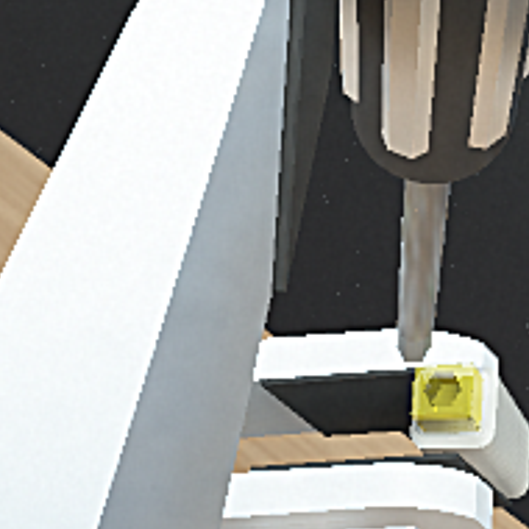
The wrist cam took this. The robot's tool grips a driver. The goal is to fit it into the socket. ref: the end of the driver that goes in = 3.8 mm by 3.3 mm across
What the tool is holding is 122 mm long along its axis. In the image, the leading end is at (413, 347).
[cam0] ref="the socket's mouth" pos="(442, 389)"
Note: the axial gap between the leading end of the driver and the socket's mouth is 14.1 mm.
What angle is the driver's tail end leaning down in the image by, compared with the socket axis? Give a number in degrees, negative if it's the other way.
+5
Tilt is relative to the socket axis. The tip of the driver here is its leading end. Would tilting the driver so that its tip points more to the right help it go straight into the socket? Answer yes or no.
yes
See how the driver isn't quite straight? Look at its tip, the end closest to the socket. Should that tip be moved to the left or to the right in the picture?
Right
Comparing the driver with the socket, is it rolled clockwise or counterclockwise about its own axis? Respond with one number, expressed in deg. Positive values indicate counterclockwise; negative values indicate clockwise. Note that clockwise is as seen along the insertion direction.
+4
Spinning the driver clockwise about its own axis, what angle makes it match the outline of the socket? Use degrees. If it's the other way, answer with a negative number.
+4
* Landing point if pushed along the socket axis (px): (443, 389)
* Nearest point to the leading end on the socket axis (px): (412, 347)
